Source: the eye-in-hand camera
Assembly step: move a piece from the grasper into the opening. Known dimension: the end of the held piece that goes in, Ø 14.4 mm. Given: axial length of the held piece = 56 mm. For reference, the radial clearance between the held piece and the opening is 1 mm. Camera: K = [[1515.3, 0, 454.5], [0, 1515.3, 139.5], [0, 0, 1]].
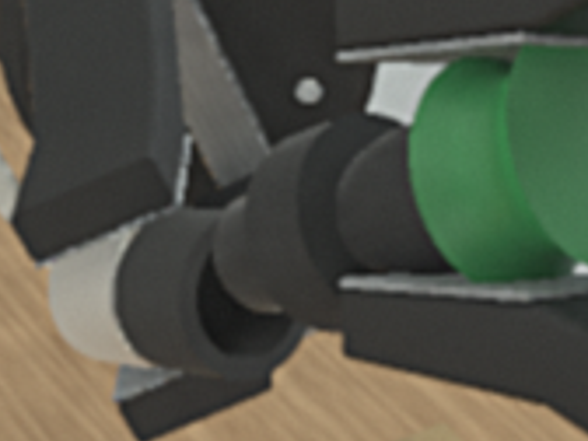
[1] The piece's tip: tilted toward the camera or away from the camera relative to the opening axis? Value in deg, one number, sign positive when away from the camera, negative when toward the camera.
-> 4

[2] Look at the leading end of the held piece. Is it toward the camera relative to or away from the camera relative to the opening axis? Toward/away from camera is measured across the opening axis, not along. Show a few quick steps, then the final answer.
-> Tip at (261, 253), opening at (249, 294)
Gap along the axis ≈ 8.6 mm
Pushed straight in, it lands at (218, 251)
Its miss has a component of 34.0 px toward the camera
Scale that way ≈ 6.46 px/mm
Offset = 34.0 / 6.46 = 5.3 mm
=> Toward

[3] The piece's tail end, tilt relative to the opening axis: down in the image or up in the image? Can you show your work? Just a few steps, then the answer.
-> Tip at (261, 253)
50 mm back along its center line: (555, 159)
If it were straight, that would be at (580, 268)
The difference has a component of 107.1 px up in the image
At about 10.34 px/mm, that's 107.1 / 10.34 = 10.4 mm
Its tail end leans asin(10.4 / 50) = 12° that way, so its tip points down in the image
=> Up

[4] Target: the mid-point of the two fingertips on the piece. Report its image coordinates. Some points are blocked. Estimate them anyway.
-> (415, 168)

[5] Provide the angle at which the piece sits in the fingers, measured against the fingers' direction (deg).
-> 12 degrees

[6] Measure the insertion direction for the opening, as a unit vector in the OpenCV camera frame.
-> [-0.71, 0.02, 0.71]

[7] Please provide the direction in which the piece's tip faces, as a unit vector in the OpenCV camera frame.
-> [-0.66, 0.24, 0.71]

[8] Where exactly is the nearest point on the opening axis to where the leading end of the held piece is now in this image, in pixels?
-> (292, 298)

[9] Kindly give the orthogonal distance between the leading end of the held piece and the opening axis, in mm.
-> 7.3 mm
